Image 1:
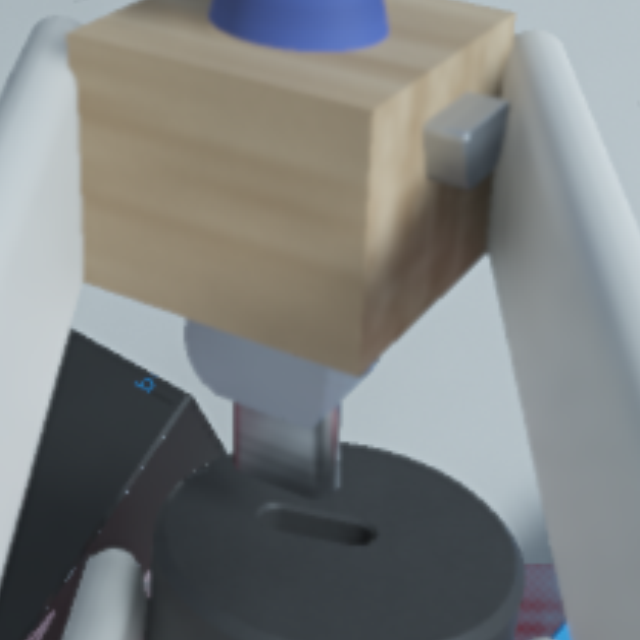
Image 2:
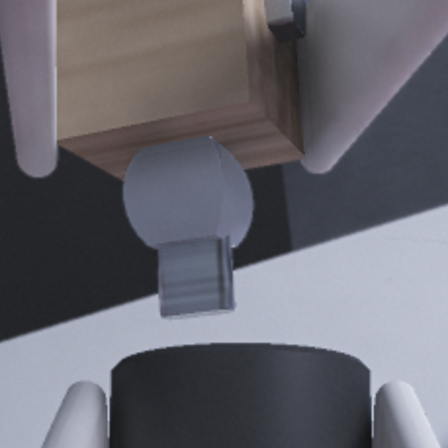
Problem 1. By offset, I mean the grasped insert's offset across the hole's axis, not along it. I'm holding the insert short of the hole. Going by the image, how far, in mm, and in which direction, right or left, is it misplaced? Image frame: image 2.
3 mm, left

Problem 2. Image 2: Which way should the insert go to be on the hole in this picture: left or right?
right

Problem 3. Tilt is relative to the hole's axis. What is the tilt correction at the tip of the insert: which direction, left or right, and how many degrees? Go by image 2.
Left, 4°

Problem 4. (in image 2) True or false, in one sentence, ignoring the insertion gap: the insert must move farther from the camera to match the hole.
True, it must move farther from the camera.

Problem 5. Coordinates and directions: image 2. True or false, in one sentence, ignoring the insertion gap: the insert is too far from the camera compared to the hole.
False, it is not too far from the camera.

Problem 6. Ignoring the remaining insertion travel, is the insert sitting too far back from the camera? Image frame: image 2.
No.

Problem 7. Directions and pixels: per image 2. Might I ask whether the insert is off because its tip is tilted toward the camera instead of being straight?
No

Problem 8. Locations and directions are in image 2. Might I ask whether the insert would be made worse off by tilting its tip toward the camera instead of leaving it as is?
No
